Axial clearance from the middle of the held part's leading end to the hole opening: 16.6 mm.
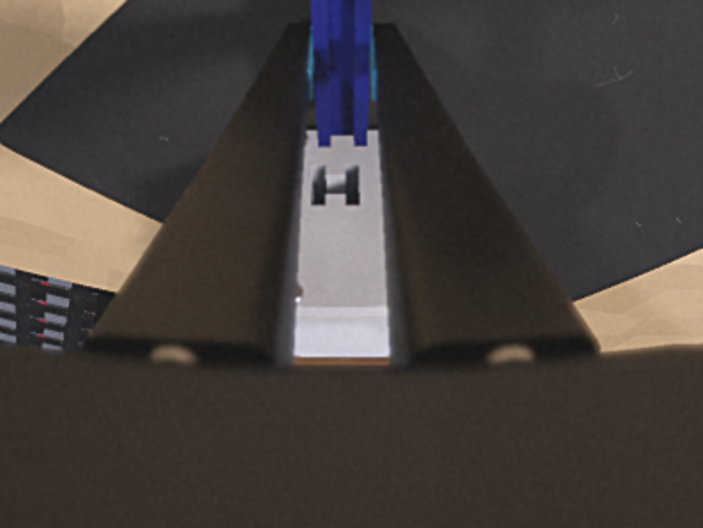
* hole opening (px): [335, 184]
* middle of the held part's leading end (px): [342, 128]
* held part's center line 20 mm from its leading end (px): [342, 81]
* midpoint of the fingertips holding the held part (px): [341, 33]
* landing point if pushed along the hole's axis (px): [342, 161]

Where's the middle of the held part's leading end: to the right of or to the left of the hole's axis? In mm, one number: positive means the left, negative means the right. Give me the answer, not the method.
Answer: -2.1

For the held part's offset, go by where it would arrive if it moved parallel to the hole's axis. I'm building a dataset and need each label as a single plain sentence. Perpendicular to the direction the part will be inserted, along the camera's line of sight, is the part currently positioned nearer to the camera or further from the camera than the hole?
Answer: It is positioned further from the camera.

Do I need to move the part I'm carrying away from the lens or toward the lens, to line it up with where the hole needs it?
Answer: I need to move it toward the lens.

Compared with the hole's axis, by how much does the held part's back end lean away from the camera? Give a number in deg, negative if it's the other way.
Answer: 0.0

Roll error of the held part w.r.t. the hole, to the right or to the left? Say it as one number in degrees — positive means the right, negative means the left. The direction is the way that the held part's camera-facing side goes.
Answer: 0.0

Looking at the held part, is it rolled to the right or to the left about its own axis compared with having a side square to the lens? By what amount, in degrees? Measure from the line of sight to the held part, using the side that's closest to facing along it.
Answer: left, 0.3 deg
